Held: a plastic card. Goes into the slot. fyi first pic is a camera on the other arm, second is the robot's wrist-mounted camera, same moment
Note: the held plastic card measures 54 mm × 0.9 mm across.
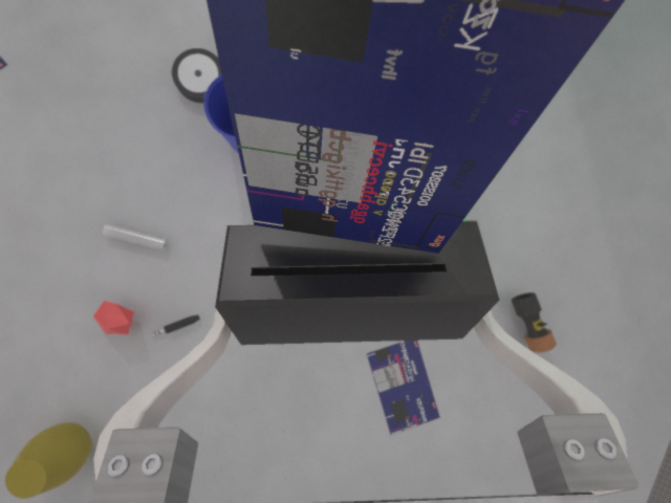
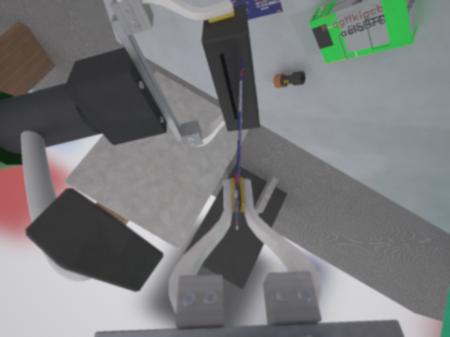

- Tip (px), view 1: [346, 238]
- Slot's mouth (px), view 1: [349, 269]
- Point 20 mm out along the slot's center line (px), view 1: [352, 229]
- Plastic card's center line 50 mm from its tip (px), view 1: [380, 93]
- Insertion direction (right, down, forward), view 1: [-0.01, 0.52, 0.85]
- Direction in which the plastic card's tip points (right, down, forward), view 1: [-0.09, 0.46, 0.88]
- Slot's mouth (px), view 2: [230, 91]
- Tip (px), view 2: [241, 92]
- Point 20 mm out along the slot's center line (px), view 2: [230, 111]
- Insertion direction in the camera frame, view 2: [0.01, -0.83, 0.56]
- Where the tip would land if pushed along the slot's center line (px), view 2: [241, 88]
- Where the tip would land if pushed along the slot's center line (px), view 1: [346, 245]

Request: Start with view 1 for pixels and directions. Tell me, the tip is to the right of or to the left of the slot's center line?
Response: Left

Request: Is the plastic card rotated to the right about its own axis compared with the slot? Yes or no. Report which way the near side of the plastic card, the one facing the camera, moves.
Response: No

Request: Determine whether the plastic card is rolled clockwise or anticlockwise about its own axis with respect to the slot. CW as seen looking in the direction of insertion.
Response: Clockwise

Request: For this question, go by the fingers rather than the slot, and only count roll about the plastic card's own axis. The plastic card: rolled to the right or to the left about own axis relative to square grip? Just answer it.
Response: Right

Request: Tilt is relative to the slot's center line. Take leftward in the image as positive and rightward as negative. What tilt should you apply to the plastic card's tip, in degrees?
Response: -4.7°

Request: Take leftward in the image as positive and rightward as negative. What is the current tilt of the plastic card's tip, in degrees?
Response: 4.7°

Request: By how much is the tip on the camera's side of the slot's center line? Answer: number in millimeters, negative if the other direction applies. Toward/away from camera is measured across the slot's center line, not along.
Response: -8

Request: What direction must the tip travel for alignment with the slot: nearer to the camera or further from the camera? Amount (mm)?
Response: Nearer, 8 mm

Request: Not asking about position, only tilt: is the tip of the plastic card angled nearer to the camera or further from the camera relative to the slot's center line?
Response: Further
